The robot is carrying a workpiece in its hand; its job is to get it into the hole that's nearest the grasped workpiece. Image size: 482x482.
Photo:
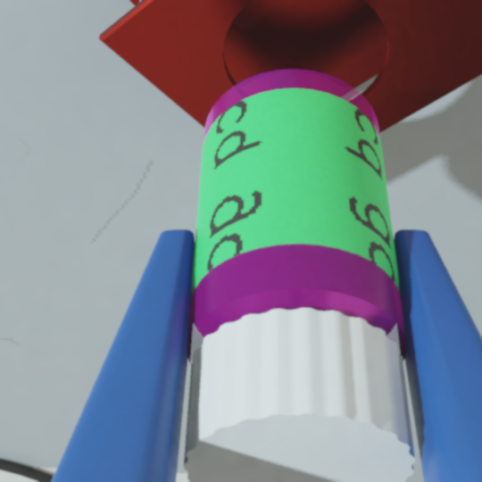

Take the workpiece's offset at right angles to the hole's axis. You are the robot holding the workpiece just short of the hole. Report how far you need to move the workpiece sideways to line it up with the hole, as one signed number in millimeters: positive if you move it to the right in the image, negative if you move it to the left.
+3 mm
